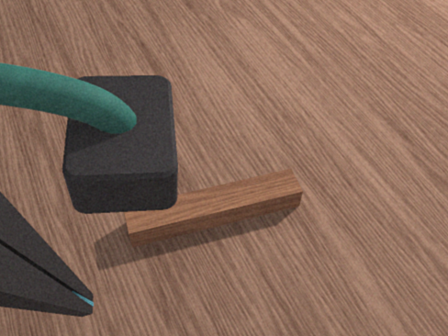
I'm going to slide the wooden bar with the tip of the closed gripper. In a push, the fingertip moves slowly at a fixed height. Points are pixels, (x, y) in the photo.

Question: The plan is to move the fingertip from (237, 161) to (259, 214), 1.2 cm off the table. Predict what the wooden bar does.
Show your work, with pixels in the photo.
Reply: In the photo, it goes mostly down.
The center of mass is at (214, 206).
The push's line passes right of the center of mass.
Pushing down, right of the center of mass, turns it clockwise.
Answer: It slides, and turns clockwise by about 30° (seen from above).
